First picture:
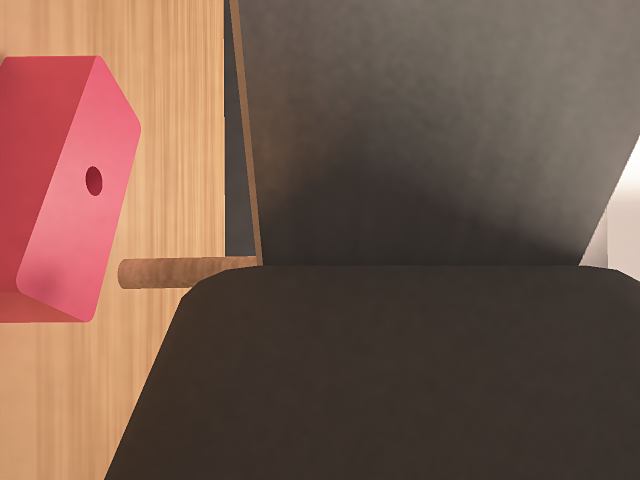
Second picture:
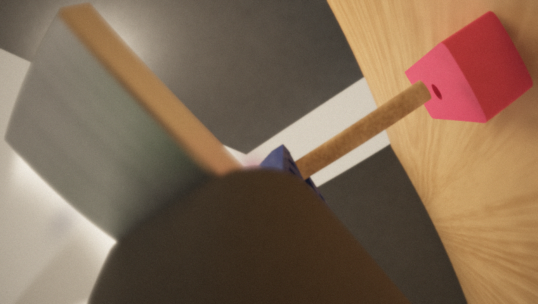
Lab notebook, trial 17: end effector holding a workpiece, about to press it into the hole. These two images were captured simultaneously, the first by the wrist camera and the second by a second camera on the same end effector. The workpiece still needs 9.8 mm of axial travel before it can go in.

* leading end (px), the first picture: (125,273)
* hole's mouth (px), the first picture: (94,181)
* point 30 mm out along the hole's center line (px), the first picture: (223,180)
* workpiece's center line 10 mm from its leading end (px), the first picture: (170,272)
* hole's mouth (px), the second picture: (436,91)
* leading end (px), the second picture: (425,89)
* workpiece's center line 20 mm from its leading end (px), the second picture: (370,125)
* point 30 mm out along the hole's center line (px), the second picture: (372,133)
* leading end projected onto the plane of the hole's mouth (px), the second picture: (449,73)
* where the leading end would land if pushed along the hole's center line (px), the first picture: (80,274)
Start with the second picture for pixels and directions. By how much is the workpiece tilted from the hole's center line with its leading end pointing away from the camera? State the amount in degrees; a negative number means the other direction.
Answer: -1
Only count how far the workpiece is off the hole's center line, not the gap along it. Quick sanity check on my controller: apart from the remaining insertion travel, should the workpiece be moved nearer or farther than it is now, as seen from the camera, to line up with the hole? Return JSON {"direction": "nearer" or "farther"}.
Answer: {"direction": "farther"}
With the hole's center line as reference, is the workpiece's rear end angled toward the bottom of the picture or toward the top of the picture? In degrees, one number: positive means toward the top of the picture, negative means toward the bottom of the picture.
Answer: -1
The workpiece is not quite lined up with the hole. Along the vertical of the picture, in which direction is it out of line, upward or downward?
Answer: Upward
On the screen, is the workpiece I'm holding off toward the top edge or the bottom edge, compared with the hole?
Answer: top
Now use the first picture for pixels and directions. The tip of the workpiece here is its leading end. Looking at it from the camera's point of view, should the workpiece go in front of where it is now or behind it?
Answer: behind
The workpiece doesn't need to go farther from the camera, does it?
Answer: Yes, it does.
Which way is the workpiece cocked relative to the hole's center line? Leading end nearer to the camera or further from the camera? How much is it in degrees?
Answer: 0°
